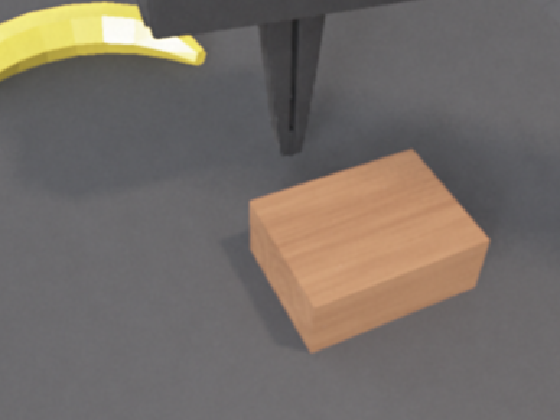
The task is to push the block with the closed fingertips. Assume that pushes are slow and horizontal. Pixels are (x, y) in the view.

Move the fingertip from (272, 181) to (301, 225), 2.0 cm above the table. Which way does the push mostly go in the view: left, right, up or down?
down

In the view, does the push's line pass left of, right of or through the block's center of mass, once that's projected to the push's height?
Left of it

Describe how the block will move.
It slides, and turns counterclockwise by about 15° (seen from above).
